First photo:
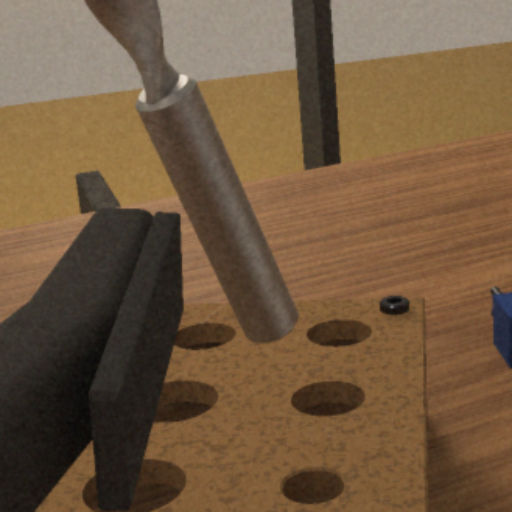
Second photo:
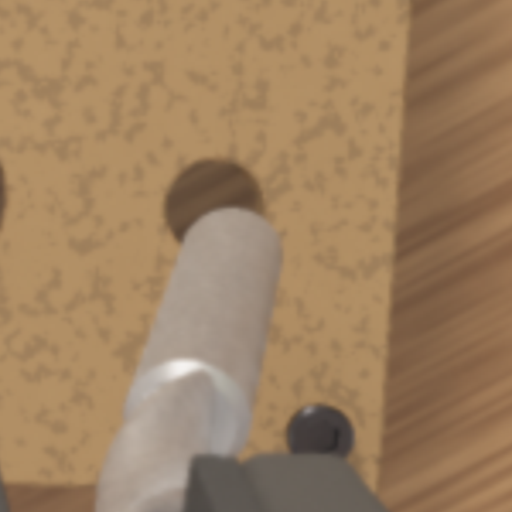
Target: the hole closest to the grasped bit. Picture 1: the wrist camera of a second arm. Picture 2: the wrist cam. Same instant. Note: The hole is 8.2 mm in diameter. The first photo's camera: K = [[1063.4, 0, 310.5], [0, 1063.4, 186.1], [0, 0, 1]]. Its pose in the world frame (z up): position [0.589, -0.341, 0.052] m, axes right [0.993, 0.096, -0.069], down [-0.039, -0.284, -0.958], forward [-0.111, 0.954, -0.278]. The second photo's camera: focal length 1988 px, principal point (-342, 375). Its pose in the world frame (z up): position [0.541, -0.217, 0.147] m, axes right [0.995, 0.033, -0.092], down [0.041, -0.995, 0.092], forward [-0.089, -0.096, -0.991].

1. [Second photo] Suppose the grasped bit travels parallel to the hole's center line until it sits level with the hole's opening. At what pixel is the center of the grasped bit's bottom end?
(177, 244)
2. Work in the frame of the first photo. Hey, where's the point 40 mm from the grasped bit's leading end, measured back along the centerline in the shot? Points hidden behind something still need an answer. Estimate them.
(143, 44)
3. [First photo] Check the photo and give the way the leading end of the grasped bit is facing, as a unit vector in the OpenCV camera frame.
[0.33, 0.81, 0.48]
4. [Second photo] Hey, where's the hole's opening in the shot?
(215, 208)
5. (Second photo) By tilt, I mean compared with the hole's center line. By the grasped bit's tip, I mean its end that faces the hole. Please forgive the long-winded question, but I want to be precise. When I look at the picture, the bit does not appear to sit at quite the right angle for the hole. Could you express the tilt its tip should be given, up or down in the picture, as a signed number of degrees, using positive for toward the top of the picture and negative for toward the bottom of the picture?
-15°
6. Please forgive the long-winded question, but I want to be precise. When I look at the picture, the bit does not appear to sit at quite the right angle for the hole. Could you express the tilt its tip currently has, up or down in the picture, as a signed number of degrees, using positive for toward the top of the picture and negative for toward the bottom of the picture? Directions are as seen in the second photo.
+15°
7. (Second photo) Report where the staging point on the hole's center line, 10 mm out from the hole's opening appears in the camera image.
(239, 210)
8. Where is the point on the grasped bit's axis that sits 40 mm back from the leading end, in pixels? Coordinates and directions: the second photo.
(175, 458)
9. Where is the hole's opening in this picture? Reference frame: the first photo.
(313, 484)
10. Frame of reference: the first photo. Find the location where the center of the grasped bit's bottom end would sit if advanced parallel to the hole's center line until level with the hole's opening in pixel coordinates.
(287, 498)
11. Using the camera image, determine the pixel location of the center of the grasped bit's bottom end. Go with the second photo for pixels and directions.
(232, 253)
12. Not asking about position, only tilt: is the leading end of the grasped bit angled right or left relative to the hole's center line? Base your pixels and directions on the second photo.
Right
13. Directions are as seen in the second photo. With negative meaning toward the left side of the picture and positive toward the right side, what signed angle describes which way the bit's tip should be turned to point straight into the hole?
-14°
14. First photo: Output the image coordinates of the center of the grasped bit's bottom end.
(273, 327)
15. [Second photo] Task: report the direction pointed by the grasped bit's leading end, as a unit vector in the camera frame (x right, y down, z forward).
[0.33, -0.34, 0.88]
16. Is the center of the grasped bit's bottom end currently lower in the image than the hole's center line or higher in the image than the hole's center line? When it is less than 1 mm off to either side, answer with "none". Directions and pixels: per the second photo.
Lower
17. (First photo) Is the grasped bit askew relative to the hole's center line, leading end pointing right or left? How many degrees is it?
Right, 16°
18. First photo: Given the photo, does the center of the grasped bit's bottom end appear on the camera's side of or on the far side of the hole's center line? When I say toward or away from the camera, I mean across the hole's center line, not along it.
Camera's side
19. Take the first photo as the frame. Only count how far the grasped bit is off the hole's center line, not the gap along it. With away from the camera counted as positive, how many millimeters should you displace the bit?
3 mm
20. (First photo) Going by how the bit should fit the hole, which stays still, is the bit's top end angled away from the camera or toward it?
The top end is angled 13 degrees toward the camera.
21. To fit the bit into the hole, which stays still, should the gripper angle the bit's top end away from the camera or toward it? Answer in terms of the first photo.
Angle the top end 13 degrees away from the camera.
